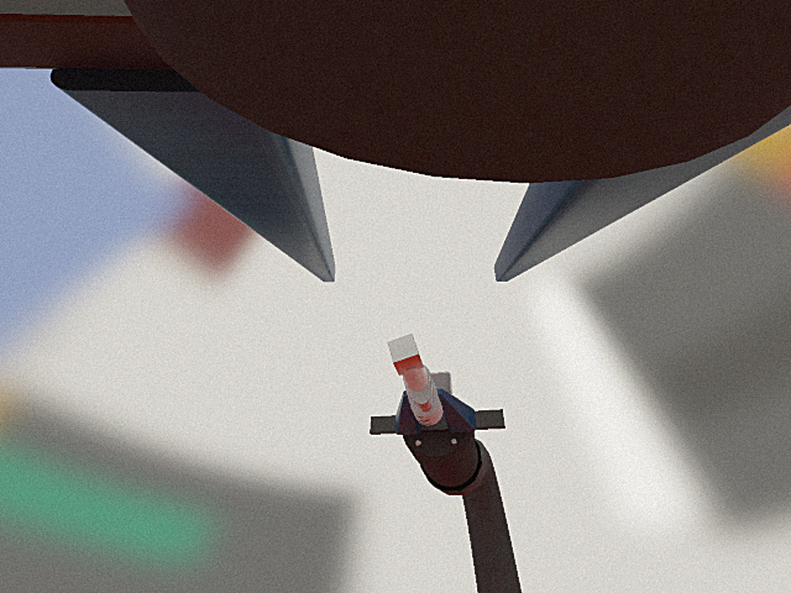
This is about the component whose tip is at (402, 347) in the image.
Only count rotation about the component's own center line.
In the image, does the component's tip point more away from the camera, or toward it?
Toward
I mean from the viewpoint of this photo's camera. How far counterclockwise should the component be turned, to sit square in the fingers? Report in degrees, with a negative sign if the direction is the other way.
-16
